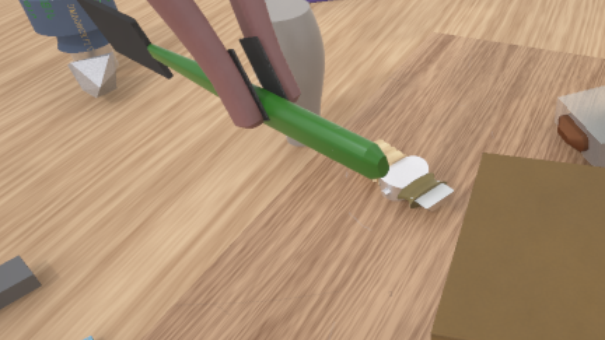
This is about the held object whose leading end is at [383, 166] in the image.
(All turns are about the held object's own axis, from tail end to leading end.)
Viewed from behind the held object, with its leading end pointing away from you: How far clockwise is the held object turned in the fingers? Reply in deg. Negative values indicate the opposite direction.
13.0
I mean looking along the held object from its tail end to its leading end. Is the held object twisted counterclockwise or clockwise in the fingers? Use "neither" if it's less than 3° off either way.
Clockwise
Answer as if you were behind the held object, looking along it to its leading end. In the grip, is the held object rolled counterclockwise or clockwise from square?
Clockwise
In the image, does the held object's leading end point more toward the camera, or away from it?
Toward
